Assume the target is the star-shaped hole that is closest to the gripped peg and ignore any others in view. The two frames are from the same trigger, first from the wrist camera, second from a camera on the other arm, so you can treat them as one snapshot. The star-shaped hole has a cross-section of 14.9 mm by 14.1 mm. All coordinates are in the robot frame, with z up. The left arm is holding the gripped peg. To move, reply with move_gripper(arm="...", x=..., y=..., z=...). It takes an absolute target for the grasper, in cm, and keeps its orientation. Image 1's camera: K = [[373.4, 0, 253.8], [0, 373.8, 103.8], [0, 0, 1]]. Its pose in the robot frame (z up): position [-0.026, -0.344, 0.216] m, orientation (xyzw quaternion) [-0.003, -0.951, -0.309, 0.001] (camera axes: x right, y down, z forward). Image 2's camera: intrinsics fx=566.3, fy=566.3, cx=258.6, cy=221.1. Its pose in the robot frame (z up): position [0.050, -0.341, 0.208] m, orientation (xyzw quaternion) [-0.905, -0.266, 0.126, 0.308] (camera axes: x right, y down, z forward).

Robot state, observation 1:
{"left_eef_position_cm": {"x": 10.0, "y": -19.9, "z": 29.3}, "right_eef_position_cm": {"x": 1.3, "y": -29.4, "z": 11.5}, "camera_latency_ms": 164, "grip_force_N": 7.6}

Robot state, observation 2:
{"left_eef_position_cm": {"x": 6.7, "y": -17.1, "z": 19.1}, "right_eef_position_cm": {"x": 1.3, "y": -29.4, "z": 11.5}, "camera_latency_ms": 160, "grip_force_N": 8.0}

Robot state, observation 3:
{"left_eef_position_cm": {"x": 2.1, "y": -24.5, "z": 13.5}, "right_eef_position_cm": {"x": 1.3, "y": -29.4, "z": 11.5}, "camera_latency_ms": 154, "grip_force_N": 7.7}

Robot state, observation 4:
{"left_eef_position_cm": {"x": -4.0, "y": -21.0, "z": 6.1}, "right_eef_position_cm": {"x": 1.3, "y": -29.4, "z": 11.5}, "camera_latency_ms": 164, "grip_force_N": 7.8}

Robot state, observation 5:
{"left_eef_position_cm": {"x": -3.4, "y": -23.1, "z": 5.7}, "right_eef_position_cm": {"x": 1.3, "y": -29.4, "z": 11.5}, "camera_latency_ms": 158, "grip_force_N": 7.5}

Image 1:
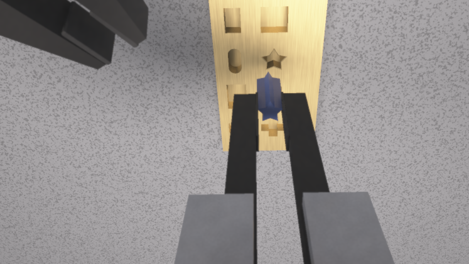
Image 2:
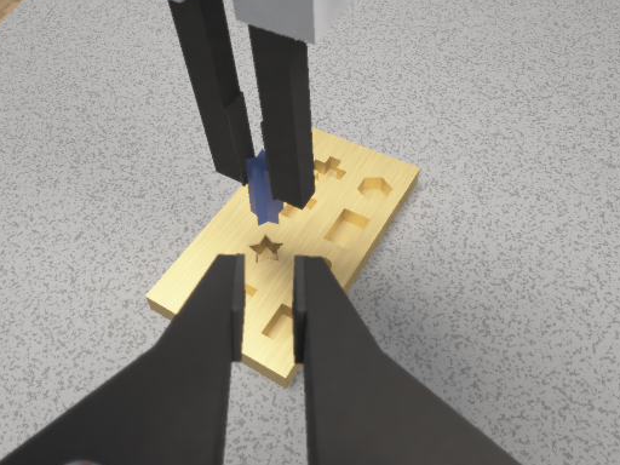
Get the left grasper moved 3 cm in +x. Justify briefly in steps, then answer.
Now at {"x": -3.4, "y": -23.1, "z": 5.7}
Move by {"x": 3.0, "y": 0.0, "z": 0.0}
x: -3.4 + 3.0 = -0.4
y: -23.1 + 0.0 = -23.1
z: 5.7 + 0.0 = 5.7
=> move_gripper(arm="left", x=-0.4, y=-23.1, z=5.7)

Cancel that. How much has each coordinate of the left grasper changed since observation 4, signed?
{"x": 0.6, "y": -2.1, "z": -0.4}

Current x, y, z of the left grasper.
{"x": -3.4, "y": -23.1, "z": 5.7}
